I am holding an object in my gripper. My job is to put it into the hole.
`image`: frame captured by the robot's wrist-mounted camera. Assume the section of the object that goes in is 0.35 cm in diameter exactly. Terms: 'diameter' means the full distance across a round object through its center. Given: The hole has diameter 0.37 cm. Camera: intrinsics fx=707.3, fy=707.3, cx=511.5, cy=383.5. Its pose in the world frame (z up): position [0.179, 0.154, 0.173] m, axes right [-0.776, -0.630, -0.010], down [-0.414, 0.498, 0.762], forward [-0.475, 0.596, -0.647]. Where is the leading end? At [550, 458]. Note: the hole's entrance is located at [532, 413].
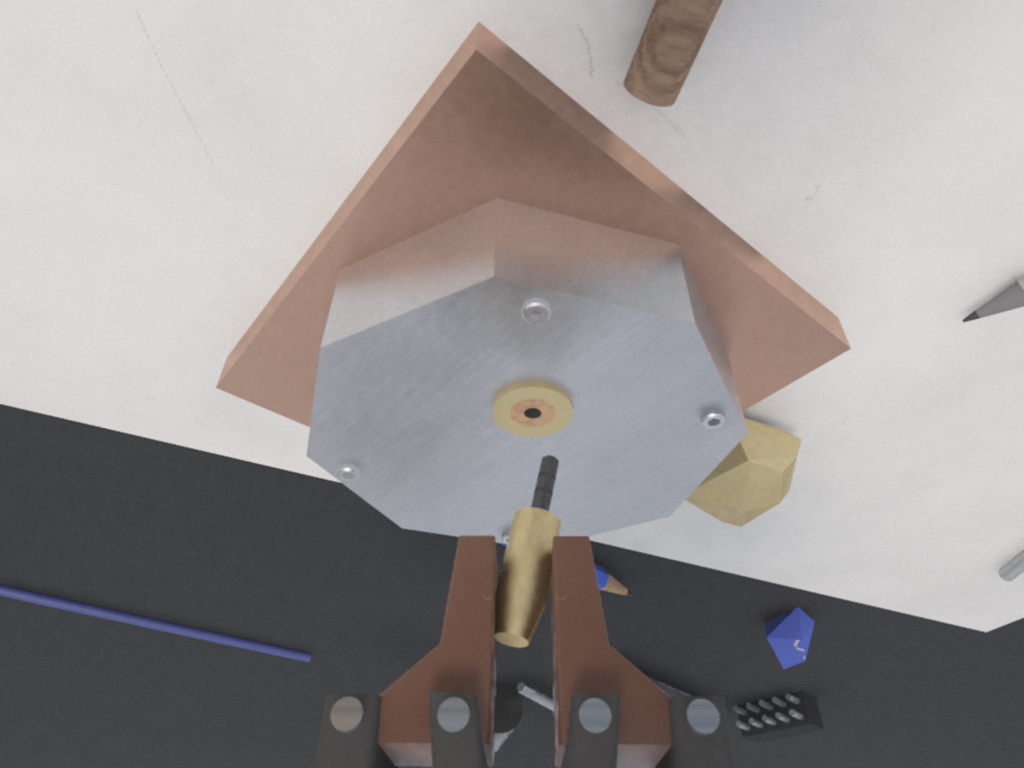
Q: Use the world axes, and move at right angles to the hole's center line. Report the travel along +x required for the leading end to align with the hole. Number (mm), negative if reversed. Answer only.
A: +2.6
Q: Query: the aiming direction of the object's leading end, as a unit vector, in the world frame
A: [-0.16, -0.13, -0.98]
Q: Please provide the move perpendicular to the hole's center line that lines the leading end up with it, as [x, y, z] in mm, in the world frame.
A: [2.6, 2.2, 0.0]
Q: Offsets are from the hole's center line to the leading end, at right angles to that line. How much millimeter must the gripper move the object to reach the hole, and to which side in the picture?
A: 3.4 mm to the left
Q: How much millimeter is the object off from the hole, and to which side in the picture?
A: 3.4 mm to the right
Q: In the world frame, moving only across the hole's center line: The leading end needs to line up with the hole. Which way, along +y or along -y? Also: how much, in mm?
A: +y, 2.2 mm
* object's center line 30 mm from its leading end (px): [519, 602]
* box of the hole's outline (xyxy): [523, 407, 541, 418]
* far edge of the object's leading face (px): [550, 462]
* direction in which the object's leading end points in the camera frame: [0.21, -0.75, 0.63]
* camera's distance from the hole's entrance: 14.7 cm
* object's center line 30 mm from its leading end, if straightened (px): [555, 605]
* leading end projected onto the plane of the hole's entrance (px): [549, 413]
